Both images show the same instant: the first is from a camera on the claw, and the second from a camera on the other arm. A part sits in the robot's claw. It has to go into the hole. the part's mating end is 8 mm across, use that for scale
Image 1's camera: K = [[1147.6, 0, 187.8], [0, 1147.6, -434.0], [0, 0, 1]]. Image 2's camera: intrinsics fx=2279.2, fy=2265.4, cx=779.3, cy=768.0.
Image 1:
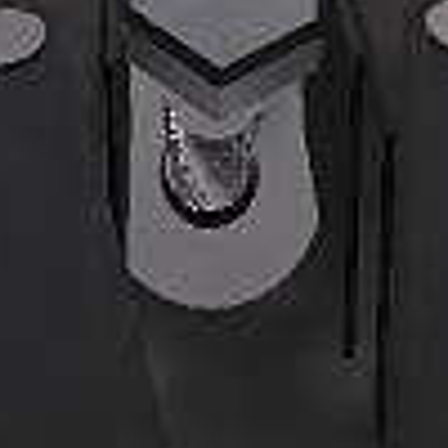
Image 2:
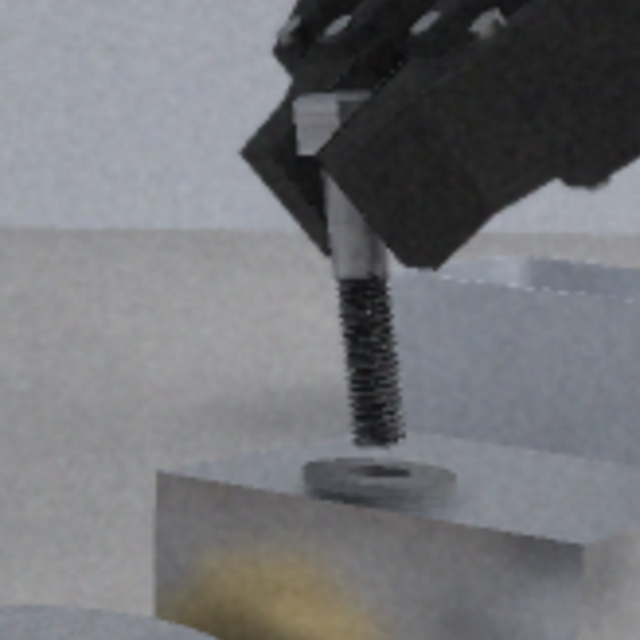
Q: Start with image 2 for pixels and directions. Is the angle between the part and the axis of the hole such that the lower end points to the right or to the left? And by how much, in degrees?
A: right, 8°

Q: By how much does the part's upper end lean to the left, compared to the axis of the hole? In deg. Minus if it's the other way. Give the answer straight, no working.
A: 8

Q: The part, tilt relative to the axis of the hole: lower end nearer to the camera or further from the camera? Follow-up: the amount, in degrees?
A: further, 1°

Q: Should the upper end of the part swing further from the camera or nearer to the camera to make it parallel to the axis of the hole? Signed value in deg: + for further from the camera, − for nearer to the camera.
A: 1

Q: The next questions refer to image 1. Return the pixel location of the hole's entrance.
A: (209, 171)

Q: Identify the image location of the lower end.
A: (208, 164)

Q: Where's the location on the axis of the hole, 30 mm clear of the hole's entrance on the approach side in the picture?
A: (198, 132)

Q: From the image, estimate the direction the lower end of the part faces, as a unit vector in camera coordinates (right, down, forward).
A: [-0.01, 0.65, 0.76]

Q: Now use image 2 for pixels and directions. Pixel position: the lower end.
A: (380, 443)

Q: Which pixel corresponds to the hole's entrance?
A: (380, 471)

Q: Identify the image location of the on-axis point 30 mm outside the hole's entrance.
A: (388, 261)

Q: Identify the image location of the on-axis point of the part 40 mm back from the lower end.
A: (349, 158)

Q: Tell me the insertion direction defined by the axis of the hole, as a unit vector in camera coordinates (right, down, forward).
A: [-0.09, 0.95, 0.29]

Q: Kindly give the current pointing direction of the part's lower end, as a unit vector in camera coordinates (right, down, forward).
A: [0.05, 0.94, 0.33]

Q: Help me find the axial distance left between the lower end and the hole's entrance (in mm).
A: 4 mm

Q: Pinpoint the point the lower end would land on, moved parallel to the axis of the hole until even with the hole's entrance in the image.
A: (379, 471)

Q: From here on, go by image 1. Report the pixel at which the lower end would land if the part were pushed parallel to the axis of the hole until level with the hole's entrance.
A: (209, 168)

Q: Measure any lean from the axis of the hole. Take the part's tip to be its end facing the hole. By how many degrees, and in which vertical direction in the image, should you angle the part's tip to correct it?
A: 8° up

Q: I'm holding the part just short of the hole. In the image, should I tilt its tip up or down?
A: Up

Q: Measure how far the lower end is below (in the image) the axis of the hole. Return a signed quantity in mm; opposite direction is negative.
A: 0
